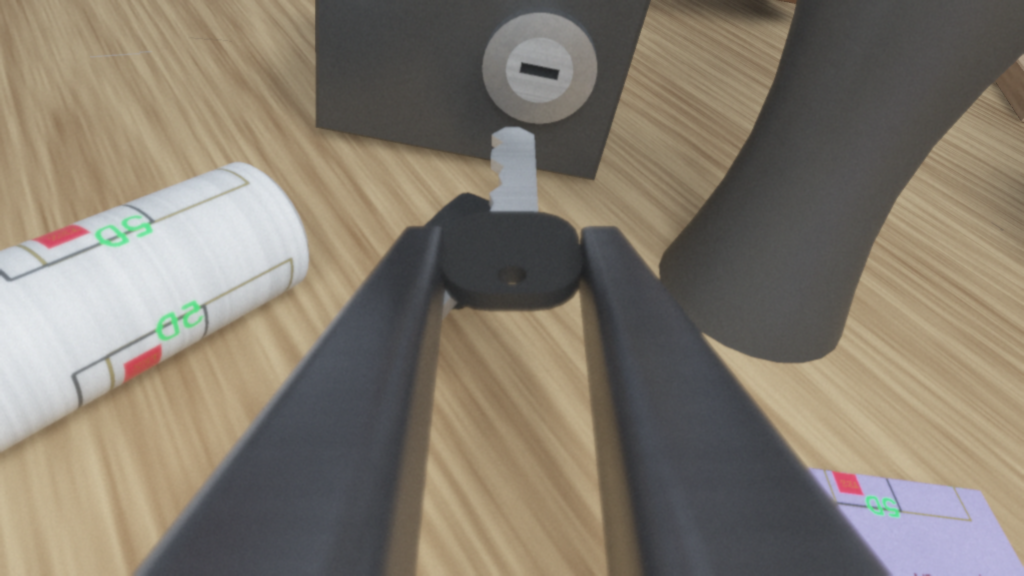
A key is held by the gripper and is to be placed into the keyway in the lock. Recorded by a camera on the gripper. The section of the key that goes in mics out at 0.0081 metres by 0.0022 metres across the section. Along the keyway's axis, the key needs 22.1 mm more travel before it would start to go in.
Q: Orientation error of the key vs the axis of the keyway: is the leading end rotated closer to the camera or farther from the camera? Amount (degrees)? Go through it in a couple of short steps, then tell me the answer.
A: If it were straight, the key would be seen about 28° from end-on
It's seen about 27° from end-on
Its rear end leans 28 - 27 = 1° closer to the camera, so its leading end points farther from the camera
Answer: Farther, 1°
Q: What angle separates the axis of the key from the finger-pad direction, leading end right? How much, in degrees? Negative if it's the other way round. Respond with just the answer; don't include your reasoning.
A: 0
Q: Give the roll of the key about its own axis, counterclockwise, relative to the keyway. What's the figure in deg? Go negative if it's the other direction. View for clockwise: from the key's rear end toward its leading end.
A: 11
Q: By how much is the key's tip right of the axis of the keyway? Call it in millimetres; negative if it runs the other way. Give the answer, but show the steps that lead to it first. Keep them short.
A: Leading end at [512, 132], keyway at [539, 71]
Gap along the axis ≈ 22.1 mm
Pushed straight in, it lands at [517, 82]
Its miss has a component of 21.4 px left
Scale that way ≈ 4.74 px/mm
Offset = 21.4 / 4.74 = 4.5 mm
Answer: -4.5
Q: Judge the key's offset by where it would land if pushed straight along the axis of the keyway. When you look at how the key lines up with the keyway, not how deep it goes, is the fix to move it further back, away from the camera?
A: No
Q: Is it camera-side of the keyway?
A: No.
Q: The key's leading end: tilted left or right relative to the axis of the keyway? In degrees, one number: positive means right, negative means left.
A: -3
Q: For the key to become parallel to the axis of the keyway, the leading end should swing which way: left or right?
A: Right
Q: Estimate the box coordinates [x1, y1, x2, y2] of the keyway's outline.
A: [519, 61, 560, 80]
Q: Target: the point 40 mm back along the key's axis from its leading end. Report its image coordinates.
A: [512, 263]
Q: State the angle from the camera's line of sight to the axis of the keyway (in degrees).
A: 23°
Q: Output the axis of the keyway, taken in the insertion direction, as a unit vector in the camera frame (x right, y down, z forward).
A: [0.05, -0.65, 0.75]
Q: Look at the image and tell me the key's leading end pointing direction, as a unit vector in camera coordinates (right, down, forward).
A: [0.00, -0.64, 0.77]
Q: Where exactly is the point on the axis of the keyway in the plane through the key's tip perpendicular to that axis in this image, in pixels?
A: [537, 120]
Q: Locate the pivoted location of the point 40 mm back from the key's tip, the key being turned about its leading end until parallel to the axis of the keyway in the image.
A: [498, 267]
